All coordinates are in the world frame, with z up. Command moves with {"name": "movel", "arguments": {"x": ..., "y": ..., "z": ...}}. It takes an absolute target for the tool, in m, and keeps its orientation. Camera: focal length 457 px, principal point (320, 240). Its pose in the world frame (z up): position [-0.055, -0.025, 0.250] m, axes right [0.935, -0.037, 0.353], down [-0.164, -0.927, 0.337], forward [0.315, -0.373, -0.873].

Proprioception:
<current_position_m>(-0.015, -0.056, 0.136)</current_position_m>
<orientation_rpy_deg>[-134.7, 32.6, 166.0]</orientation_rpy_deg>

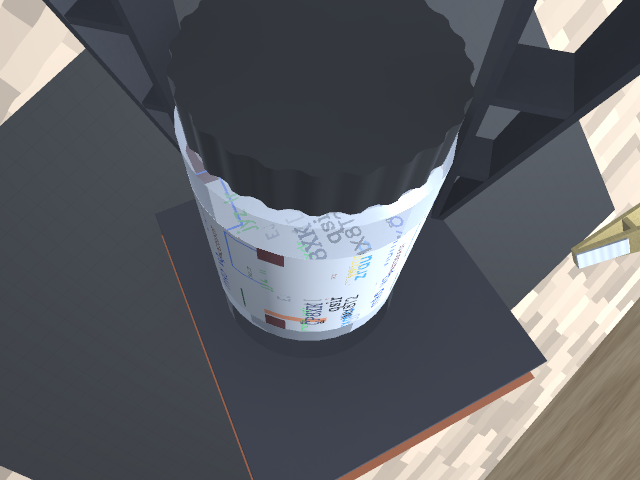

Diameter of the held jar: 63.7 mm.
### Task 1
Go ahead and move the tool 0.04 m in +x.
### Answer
{"name": "movel", "arguments": {"x": 0.025, "y": -0.056, "z": 0.136}}
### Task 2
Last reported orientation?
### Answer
[-134.7, 32.6, 166.0]
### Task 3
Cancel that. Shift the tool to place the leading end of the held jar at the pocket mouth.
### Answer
{"name": "movel", "arguments": {"x": -0.011, "y": -0.070, "z": 0.123}}
